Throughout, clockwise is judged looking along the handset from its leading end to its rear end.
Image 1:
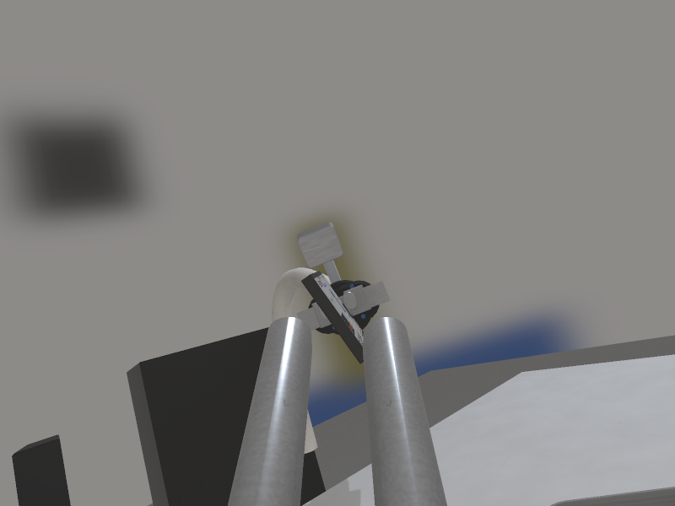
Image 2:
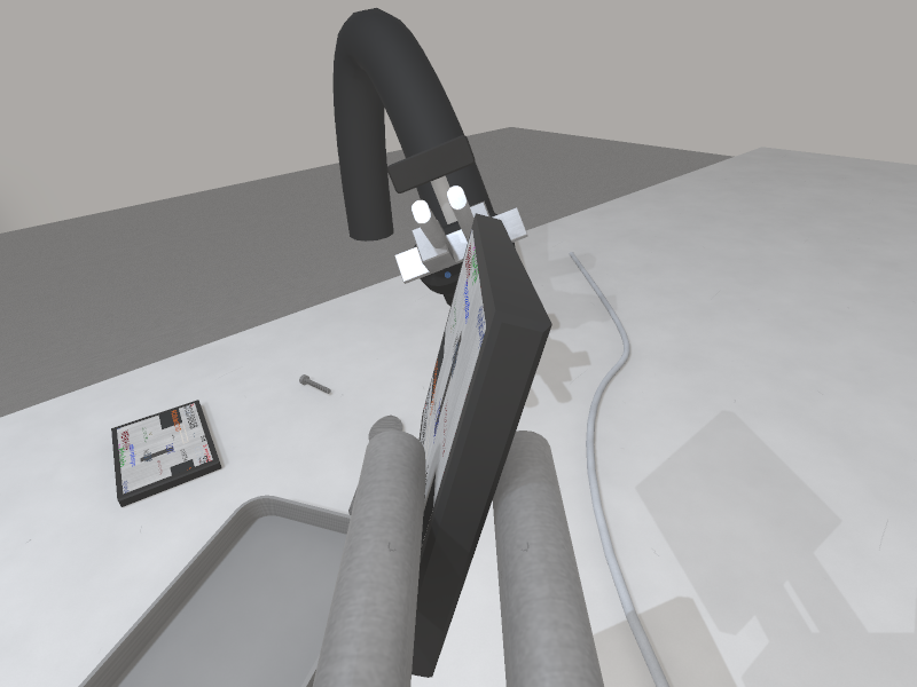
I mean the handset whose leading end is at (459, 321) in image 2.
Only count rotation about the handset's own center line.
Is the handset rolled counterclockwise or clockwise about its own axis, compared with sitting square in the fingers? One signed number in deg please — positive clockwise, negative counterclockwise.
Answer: -14.5
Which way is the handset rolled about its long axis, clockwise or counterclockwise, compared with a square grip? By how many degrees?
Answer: 14.5 degrees counterclockwise
